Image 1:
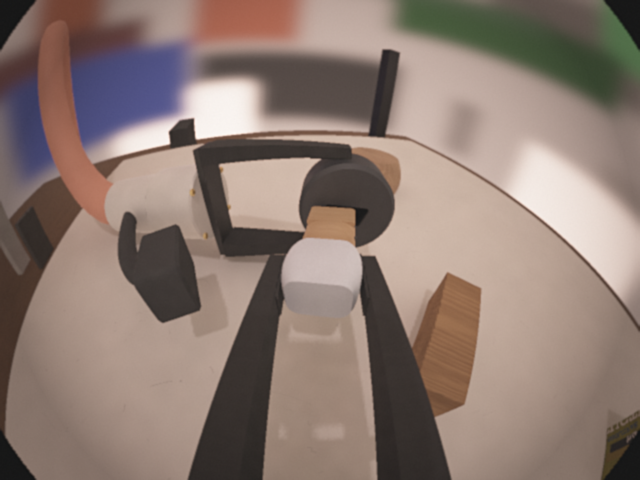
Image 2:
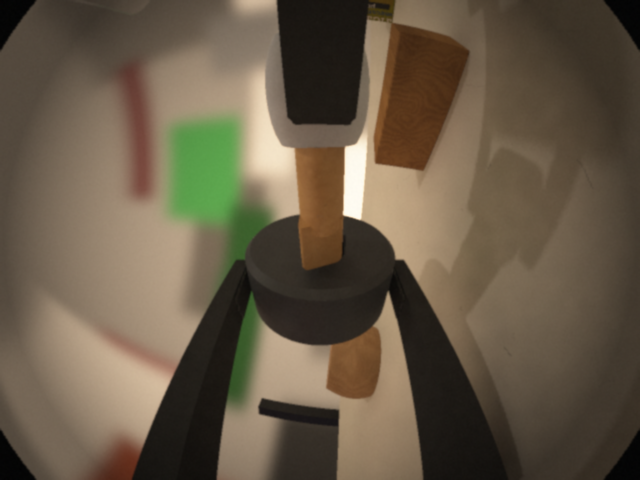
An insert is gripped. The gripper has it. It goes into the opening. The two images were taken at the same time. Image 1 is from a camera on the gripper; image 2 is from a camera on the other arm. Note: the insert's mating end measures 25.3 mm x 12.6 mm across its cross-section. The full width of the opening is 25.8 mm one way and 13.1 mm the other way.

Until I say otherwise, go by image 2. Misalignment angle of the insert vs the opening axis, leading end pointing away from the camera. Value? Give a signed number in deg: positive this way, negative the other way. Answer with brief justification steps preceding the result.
If it were straight, the insert would be seen about 58° from end-on
It's seen about 51° from end-on
Its back end leans 58 - 51 = 7° towards the camera, so its leading end points away from the camera
So: +7
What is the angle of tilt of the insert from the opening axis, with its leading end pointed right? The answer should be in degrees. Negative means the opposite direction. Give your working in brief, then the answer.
Leading end at (322, 245)
30 mm back along its center line: (320, 163)
If it were straight, that would be at (323, 160)
The difference has a component of 3.2 px left
At about 3.43 px/mm, that's 3.2 / 3.43 = 0.9 mm
Its back end leans asin(0.9 / 30) = 2° that way, so its leading end points right
So: +2
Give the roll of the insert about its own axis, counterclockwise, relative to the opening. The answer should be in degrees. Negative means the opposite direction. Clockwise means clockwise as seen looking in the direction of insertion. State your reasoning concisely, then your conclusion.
Across its leading end, its midline runs from (305, 246) to (339, 245)
Matched to the opening, that would run from (305, 244) to (339, 246)
So it's rolled about 6° counterclockwise
So: +6
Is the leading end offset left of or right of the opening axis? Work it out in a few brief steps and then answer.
Leading end at (322, 245), opening at (327, 242)
Gap along the axis ≈ 3.6 mm
Pushed straight in, it lands at (322, 254)
Its miss has a component of 5.0 px left
Scale that way ≈ 2.65 px/mm
Offset = 5.0 / 2.65 = 1.9 mm
So: left
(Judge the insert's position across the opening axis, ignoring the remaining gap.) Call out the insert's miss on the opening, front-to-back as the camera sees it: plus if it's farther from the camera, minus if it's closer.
-8.1 mm
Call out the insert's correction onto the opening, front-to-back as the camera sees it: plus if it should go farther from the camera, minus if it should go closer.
+8.1 mm
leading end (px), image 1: (333, 216)
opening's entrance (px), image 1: (345, 216)
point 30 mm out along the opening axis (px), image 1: (350, 246)
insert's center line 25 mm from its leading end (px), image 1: (328, 240)
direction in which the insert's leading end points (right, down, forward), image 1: [0.13, -0.56, 0.82]
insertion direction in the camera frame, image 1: [0.01, -0.59, 0.81]
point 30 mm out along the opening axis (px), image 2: (329, 166)
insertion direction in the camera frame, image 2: [-0.01, 0.86, 0.51]
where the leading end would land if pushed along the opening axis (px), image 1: (332, 213)
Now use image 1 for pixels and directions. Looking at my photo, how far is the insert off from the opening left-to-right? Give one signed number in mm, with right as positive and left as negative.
-7.7 mm
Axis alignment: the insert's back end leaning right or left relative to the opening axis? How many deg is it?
6° left
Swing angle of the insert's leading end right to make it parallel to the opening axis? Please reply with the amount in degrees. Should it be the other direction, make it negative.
-6
